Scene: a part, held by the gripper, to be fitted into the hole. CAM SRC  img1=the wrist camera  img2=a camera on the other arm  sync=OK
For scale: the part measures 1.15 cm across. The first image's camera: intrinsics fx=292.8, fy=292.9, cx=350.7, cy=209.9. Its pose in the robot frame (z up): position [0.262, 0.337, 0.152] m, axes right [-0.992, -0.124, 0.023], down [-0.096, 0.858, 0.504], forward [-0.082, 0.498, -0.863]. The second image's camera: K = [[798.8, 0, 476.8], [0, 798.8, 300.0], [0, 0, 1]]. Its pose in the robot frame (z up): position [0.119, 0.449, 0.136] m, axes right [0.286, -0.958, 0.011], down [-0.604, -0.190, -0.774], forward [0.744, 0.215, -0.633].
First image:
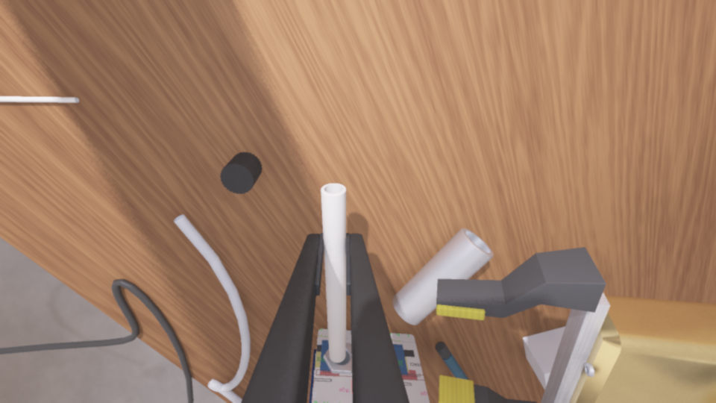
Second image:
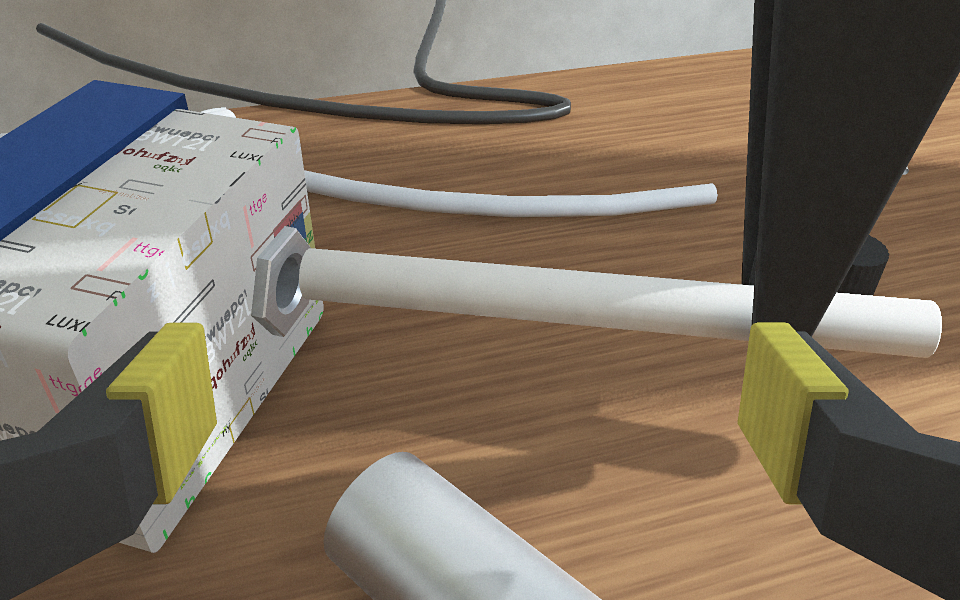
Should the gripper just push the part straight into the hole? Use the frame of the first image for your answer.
Not yet. Swing the part's back end 6 degrees right and 3 degrees farther from the camera, pivoting on its tip. Shift the part 3.1 mm right and 1.5 mm farther from the camera. Then slide it straight in.
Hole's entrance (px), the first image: (341, 355)
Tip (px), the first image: (337, 354)
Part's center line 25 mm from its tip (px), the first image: (337, 332)
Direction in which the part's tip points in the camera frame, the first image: [-0.01, 0.84, 0.54]
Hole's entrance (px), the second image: (291, 283)
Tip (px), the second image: (308, 273)
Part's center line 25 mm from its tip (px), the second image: (417, 283)
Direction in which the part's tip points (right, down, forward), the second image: [-0.98, -0.09, 0.15]
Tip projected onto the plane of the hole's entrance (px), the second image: (297, 271)
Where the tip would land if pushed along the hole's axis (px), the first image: (337, 357)
